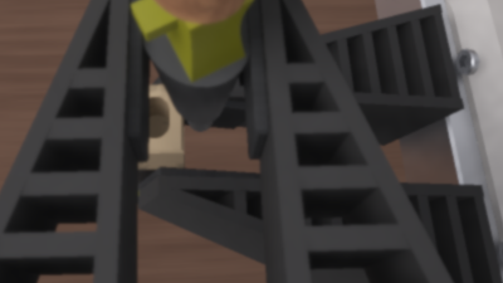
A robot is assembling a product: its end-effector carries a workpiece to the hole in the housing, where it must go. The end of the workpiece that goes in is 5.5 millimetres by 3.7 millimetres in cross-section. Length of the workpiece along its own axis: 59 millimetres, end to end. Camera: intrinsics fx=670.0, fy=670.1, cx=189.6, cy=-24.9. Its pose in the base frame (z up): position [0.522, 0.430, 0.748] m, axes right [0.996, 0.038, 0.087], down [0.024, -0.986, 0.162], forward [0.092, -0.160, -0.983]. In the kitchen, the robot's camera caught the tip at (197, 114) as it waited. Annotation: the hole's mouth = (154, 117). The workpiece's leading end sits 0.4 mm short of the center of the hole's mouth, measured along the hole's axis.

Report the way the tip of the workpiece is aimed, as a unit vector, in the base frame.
[0.11, -0.61, -0.79]

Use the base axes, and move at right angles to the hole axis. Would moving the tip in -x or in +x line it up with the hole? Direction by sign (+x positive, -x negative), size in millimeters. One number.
-6

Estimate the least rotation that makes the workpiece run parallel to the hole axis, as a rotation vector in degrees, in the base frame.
[-1, 1, -1]

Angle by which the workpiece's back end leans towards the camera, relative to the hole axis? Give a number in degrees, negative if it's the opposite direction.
1

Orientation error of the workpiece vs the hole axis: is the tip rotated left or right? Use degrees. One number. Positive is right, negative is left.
1

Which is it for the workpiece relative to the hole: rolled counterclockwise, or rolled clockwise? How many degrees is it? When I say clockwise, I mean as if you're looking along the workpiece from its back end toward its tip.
Counterclockwise, 26°

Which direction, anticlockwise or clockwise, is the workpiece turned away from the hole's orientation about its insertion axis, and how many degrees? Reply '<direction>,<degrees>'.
anticlockwise,26

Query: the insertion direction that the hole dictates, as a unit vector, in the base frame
[0.09, -0.62, -0.78]
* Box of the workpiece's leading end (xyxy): [182, 96, 213, 132]
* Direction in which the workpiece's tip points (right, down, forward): [0.02, 0.47, 0.88]
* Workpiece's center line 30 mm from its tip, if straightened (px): (200, 27)
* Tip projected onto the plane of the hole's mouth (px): (197, 115)
